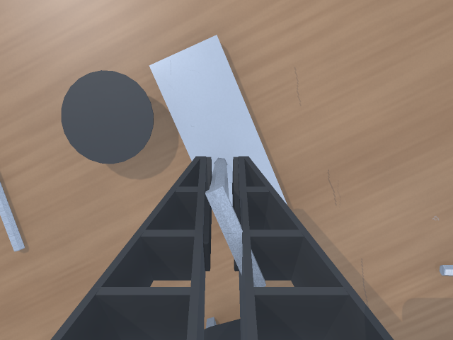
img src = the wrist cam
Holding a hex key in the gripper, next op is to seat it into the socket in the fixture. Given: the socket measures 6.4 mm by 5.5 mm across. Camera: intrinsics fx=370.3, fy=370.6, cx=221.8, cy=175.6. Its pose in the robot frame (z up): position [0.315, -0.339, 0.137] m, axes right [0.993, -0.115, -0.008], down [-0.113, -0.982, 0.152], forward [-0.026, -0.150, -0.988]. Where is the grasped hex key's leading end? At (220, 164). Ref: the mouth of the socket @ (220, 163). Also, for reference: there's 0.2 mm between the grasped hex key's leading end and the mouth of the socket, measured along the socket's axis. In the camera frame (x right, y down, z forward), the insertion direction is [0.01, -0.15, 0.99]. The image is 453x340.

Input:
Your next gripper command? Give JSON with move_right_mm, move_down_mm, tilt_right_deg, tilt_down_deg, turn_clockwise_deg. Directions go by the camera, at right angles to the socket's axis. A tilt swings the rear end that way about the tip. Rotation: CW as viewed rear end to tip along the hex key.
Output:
{"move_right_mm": 0.0, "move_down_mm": -0.2, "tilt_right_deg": 0, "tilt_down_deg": 0, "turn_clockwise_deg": 0}
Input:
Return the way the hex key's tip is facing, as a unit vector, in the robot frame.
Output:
[0.00, 0.00, -1.00]
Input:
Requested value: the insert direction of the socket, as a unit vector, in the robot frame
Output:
[0.00, 0.00, -1.00]
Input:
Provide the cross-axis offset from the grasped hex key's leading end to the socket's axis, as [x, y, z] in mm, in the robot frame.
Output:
[0.0, 0.2, 0.0]
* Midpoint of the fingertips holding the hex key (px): (222, 172)
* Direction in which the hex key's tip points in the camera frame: [0.00, -0.15, 0.99]
